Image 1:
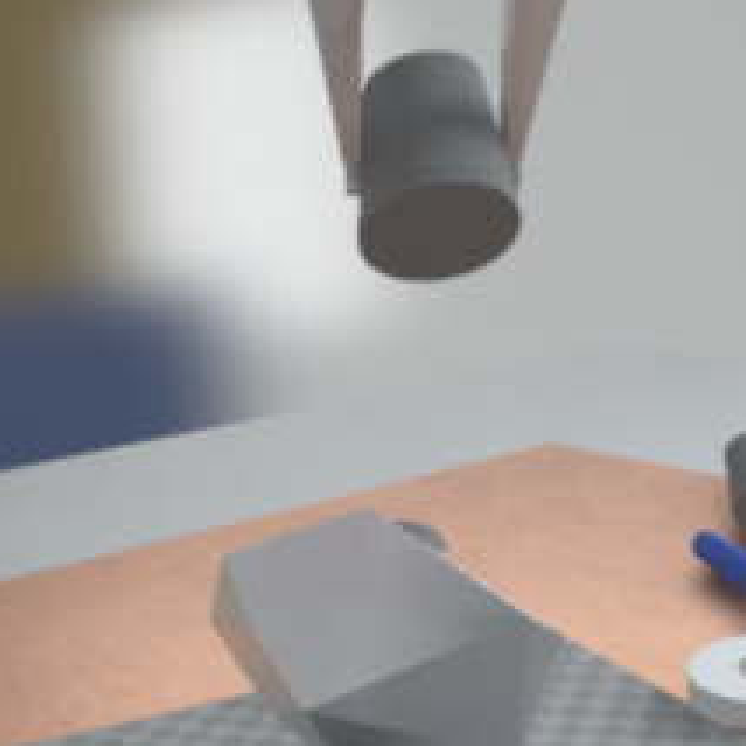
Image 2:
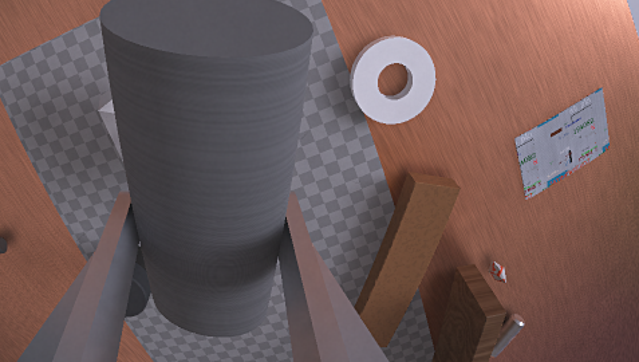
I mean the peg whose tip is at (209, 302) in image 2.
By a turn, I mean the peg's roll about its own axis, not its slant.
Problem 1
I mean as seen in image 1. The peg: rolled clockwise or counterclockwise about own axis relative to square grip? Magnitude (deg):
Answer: 15° counterclockwise

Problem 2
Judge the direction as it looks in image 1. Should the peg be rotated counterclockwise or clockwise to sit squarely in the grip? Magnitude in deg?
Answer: 15° clockwise
